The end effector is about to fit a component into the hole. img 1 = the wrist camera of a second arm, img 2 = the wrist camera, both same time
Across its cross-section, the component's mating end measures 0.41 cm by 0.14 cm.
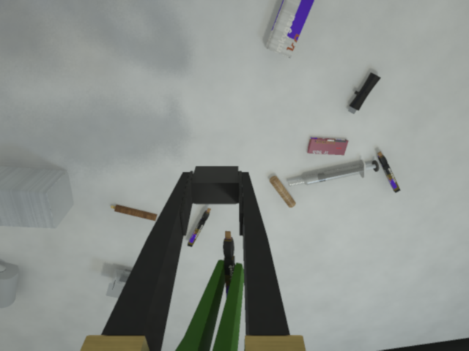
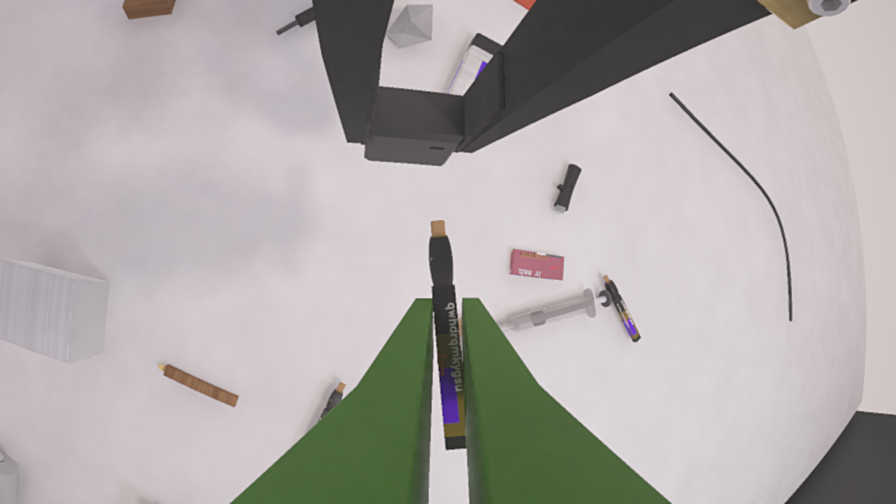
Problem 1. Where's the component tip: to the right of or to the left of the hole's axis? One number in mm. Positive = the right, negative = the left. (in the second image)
0.2
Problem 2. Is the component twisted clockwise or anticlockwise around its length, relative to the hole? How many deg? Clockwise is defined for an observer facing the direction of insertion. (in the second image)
Can't tell exactly from this view: somewhere between 2 degrees clockwise and 31 degrees anticlockwise. A closer look or another angle would help.
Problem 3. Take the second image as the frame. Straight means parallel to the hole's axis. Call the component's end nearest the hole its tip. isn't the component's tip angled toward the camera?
no
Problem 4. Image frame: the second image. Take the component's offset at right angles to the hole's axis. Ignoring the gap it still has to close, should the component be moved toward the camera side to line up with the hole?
No
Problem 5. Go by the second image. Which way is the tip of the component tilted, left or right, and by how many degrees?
Left, 5 degrees
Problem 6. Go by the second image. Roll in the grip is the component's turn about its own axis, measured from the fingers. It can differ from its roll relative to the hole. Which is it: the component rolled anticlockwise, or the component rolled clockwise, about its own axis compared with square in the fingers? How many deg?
Can't tell exactly from this view: somewhere between 11 degrees clockwise and 22 degrees anticlockwise. A closer look or another angle would help.
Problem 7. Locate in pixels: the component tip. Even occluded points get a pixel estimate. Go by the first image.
[227, 231]
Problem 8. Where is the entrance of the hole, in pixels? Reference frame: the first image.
[227, 200]
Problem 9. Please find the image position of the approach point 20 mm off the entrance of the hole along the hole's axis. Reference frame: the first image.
[228, 225]
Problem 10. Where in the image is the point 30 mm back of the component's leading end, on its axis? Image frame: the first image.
[229, 270]
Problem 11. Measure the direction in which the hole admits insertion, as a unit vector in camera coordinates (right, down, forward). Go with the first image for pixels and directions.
[0.00, -0.89, -0.45]
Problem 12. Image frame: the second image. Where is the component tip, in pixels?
[437, 221]
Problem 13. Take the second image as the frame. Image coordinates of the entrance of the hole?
[437, 148]
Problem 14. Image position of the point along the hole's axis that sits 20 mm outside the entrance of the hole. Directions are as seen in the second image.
[436, 211]
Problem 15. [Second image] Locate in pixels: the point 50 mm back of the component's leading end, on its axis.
[453, 399]
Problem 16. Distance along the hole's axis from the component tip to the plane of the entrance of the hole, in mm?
23.3 mm
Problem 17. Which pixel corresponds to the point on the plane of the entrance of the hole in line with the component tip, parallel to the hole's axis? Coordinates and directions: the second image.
[437, 146]
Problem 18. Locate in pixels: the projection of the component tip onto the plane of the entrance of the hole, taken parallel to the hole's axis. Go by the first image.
[227, 201]
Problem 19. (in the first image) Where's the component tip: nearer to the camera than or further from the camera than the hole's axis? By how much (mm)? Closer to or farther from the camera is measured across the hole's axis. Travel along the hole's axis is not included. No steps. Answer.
Nearer, 1.7 mm
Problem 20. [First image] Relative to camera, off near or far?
Near
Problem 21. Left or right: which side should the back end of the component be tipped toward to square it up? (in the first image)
Left
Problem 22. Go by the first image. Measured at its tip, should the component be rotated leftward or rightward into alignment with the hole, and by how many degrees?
Rightward, 2°
